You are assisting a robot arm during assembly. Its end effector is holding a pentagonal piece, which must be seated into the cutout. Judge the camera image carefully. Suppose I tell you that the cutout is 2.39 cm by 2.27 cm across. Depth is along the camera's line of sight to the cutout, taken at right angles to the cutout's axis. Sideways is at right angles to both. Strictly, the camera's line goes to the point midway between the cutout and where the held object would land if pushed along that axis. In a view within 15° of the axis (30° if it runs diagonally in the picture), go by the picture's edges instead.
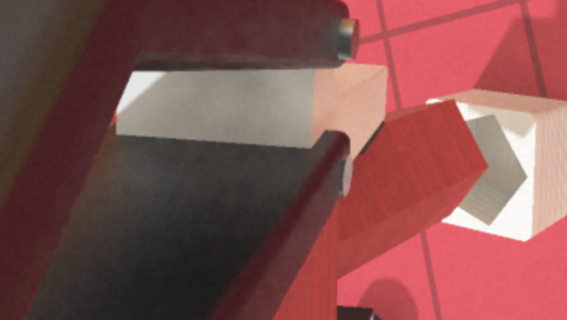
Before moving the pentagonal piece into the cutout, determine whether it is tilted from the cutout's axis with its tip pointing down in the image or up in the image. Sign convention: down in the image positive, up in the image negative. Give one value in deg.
-3
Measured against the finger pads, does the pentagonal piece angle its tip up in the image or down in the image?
Up
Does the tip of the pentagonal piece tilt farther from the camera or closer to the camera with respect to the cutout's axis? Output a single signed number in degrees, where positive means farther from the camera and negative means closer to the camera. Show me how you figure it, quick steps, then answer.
If it were straight, the pentagonal piece would be seen about 35° from end-on
It's seen about 40° from end-on
Its back end leans 40 - 35 = 5° farther from the camera, so its tip points closer to the camera
=> -5
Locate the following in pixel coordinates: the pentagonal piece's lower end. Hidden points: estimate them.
(439, 152)
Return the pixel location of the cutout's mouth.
(476, 167)
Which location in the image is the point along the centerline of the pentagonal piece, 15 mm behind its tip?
(391, 173)
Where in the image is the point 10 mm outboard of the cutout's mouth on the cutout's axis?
(451, 177)
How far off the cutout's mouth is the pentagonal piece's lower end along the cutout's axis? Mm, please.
13.8 mm
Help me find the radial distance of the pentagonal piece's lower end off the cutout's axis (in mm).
5.8
